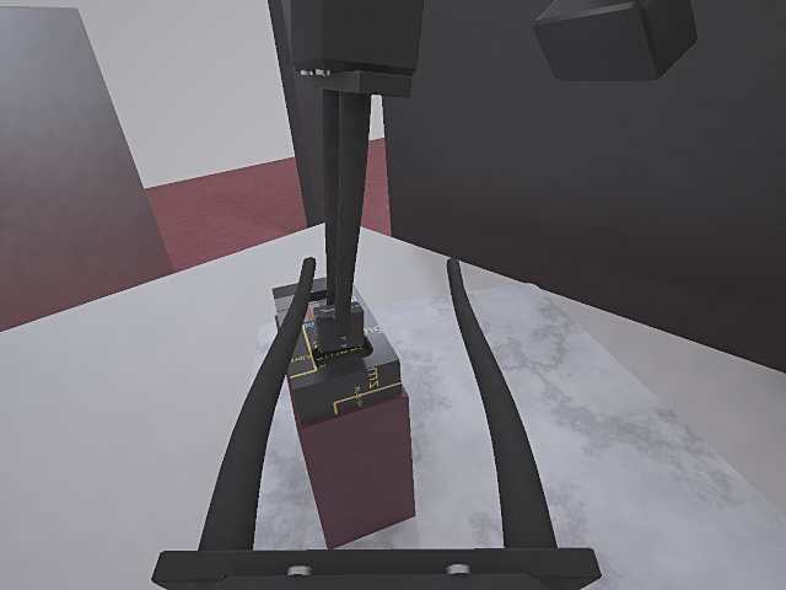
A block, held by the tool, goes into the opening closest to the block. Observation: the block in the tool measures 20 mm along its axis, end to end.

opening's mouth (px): (341, 350)
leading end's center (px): (339, 342)
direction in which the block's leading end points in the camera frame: [-0.01, 0.92, 0.38]
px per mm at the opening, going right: 1.8
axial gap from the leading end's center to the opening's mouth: 7 mm
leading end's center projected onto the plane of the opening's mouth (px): (341, 353)
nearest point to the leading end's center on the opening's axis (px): (339, 340)
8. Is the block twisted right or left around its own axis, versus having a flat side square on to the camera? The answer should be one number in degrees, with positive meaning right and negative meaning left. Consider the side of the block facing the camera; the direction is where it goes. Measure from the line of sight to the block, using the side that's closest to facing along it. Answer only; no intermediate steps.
12
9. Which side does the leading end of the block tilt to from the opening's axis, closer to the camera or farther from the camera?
closer
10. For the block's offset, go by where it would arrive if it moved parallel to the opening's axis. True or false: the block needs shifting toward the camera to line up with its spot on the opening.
False
